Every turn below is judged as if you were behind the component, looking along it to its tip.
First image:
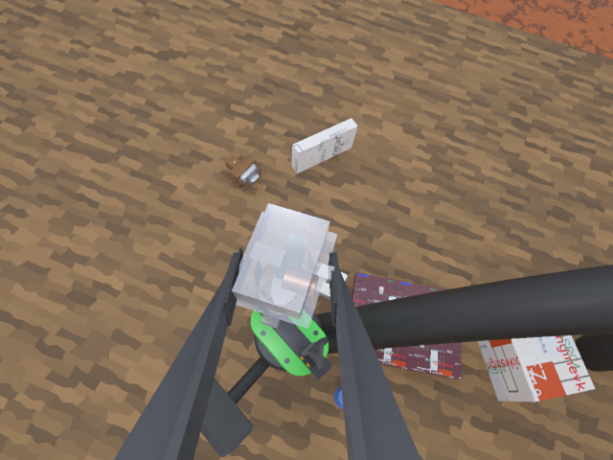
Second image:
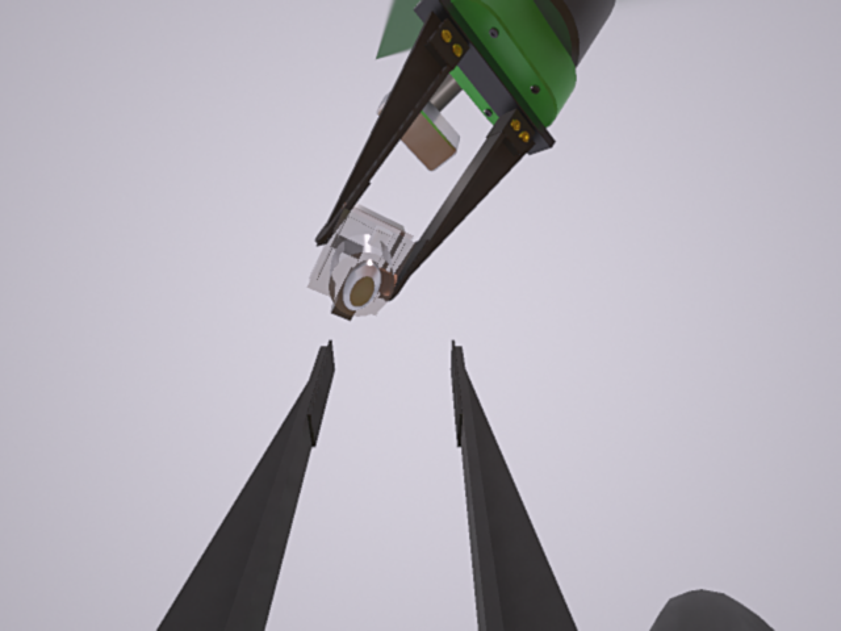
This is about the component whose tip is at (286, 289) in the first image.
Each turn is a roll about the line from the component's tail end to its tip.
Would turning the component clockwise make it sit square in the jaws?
no
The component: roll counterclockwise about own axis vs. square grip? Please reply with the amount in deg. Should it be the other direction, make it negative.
-18
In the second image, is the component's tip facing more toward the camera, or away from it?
toward
